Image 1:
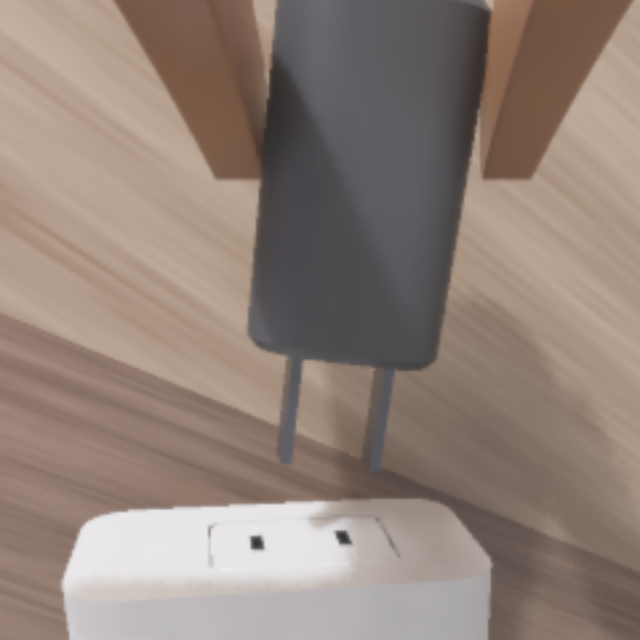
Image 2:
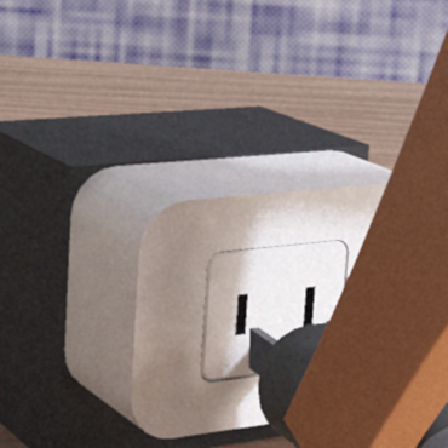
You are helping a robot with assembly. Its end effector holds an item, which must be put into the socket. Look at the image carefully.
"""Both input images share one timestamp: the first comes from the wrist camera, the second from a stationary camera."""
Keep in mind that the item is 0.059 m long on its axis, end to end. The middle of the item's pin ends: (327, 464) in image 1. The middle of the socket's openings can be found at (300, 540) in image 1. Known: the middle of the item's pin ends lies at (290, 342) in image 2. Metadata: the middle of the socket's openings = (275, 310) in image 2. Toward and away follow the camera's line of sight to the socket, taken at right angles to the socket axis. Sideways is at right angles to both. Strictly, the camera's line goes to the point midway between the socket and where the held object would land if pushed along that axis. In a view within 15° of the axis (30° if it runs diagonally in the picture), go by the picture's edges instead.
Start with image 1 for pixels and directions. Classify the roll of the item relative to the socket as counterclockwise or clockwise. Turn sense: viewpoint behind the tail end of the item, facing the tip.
counterclockwise

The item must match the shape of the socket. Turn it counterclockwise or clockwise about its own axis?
clockwise

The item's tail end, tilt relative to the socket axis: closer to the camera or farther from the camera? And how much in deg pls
0.9 deg closer

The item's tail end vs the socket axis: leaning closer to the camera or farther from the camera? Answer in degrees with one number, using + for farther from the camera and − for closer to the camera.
-0.9

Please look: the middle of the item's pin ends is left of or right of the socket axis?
right

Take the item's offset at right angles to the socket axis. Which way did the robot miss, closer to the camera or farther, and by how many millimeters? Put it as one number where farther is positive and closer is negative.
+1.7 mm

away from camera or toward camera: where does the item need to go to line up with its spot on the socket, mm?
toward camera, 1.7 mm

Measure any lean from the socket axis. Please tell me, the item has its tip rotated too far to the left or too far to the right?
Too far to the left.

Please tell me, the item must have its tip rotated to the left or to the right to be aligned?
To the right.

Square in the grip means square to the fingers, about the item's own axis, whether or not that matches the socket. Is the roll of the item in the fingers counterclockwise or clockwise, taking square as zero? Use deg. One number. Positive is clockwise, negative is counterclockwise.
-11.1
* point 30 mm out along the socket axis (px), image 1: (293, 329)
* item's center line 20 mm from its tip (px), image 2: (352, 384)
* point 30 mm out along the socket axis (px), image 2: (390, 372)
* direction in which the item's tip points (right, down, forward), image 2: [-0.31, -0.20, 0.93]
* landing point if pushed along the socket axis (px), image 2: (252, 321)
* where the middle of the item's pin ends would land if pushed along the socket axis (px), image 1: (328, 536)
